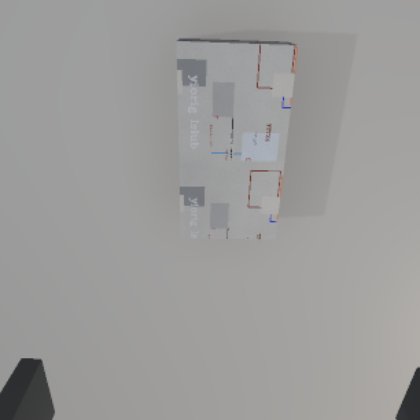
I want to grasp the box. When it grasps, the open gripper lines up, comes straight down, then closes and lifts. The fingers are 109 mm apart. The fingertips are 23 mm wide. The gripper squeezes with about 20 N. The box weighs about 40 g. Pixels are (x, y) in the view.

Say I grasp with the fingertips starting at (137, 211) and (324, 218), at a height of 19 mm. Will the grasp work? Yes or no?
Yes
